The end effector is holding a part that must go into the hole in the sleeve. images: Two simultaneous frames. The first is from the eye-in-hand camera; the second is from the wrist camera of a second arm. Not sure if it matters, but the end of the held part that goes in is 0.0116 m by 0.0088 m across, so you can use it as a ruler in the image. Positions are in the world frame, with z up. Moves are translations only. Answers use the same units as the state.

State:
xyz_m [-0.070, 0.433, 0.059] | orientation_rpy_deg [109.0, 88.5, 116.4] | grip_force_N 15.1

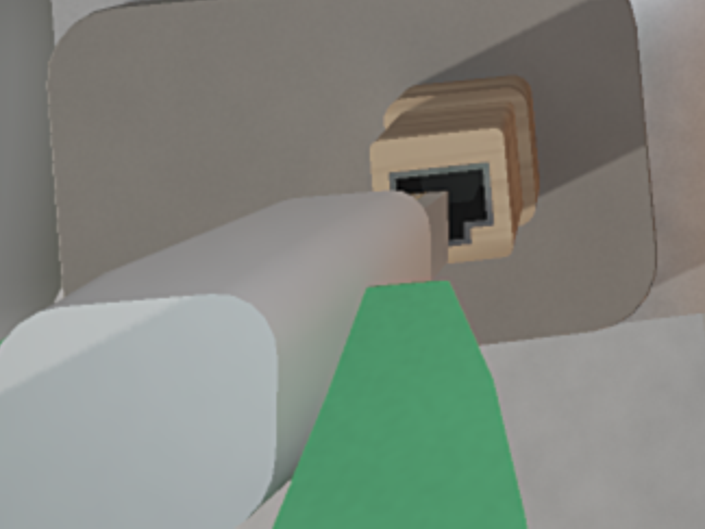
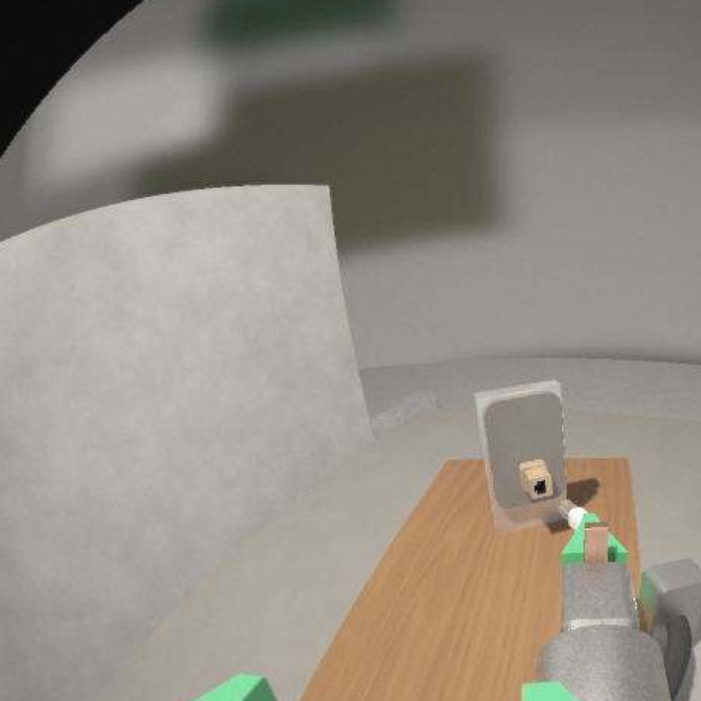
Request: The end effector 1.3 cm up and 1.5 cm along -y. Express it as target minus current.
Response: [0.000, -0.015, 0.013]
